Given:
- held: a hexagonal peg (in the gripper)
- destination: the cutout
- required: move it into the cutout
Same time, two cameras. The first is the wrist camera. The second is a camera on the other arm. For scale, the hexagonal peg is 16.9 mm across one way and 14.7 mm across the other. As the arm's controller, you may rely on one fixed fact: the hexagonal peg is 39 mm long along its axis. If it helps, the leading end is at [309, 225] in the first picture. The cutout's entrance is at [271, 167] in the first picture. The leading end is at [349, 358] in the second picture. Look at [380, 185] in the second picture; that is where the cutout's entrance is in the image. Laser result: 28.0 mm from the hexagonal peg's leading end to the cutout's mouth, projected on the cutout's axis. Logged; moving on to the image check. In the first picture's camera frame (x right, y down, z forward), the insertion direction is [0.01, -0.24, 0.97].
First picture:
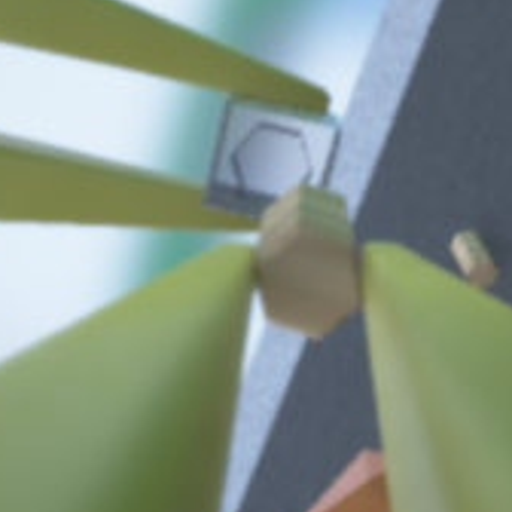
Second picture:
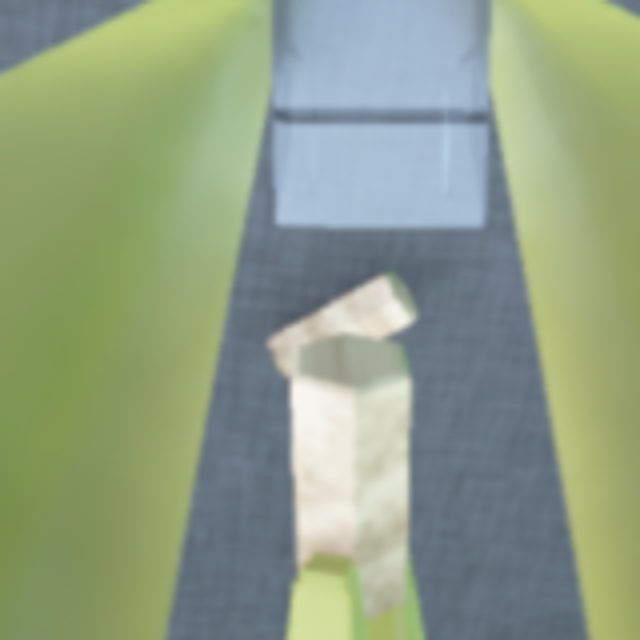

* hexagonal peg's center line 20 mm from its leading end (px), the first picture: [309, 252]
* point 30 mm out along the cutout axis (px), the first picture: [264, 195]
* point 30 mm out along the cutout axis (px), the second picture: [378, 409]
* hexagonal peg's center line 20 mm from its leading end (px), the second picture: [350, 484]
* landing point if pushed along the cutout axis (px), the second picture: [348, 156]
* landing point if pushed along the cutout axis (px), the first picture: [309, 196]

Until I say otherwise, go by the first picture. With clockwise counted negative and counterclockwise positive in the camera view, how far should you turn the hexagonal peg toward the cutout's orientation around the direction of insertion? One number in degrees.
+5°

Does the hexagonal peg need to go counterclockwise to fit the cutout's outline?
Yes

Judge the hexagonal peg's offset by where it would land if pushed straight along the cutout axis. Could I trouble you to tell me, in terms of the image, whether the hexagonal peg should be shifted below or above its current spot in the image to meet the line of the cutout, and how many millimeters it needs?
Above, 5.9 mm
